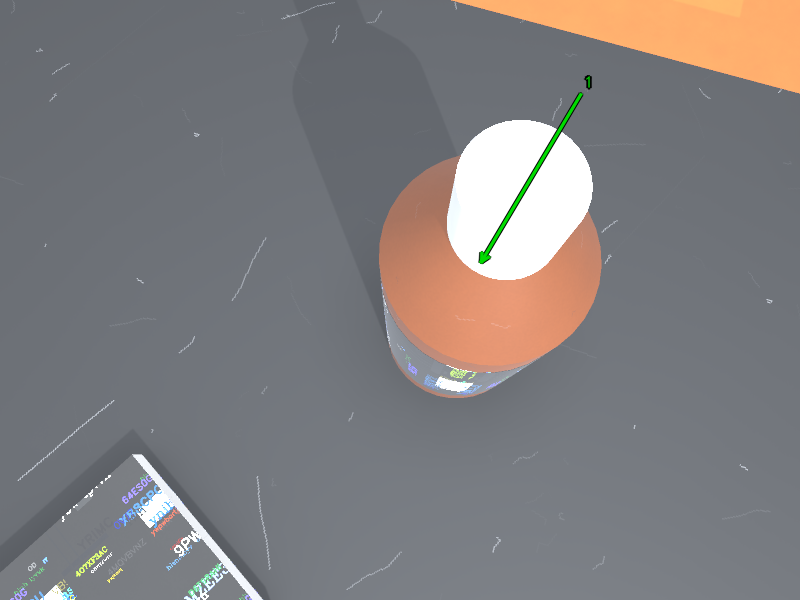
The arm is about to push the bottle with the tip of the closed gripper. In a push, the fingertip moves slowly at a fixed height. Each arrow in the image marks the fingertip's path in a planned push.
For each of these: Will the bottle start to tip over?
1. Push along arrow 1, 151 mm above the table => Yes
